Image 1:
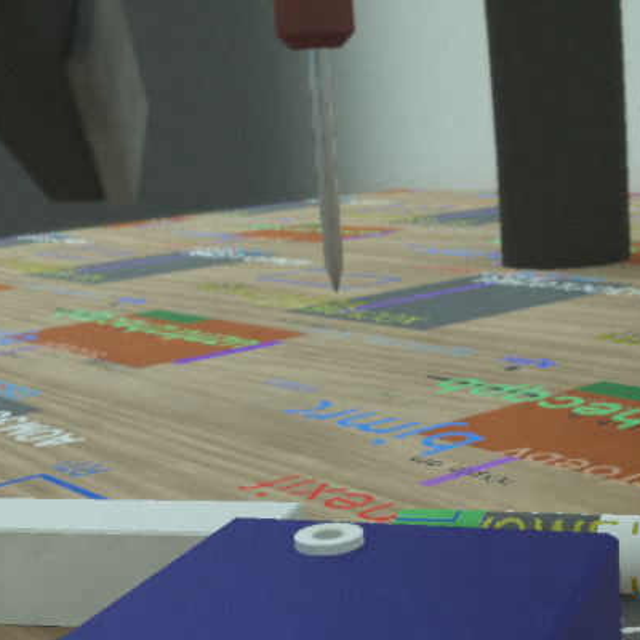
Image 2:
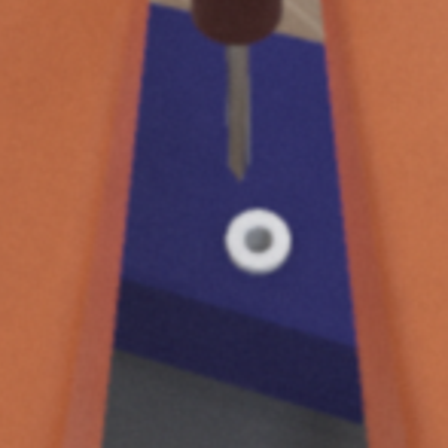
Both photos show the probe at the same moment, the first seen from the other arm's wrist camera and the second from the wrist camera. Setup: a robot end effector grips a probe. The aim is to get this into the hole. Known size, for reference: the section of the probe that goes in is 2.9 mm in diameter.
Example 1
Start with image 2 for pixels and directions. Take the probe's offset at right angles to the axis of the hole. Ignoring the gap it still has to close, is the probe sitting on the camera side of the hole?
Yes

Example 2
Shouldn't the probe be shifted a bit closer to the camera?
No

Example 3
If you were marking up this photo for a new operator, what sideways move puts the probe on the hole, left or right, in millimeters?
Right, 3 mm
